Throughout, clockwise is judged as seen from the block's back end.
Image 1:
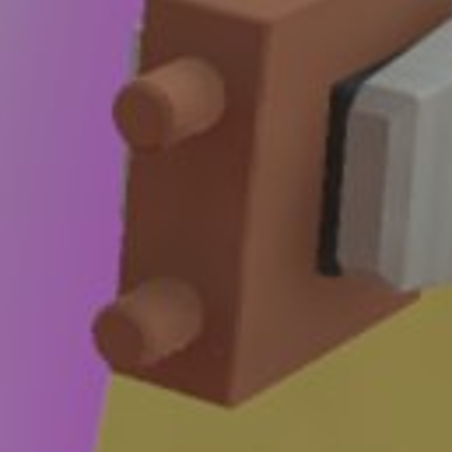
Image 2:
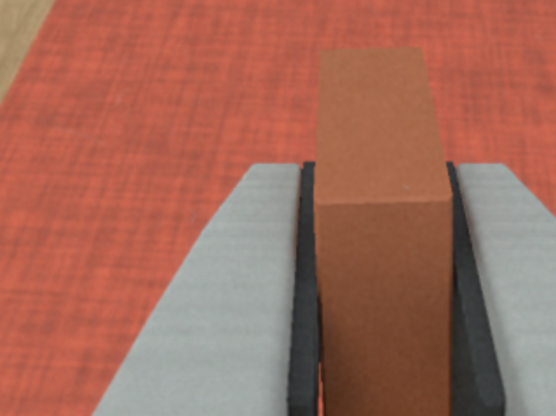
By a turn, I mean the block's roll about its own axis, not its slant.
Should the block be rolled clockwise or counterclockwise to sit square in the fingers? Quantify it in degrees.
clockwise, 2°
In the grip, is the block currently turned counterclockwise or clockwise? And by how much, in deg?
counterclockwise, 2°
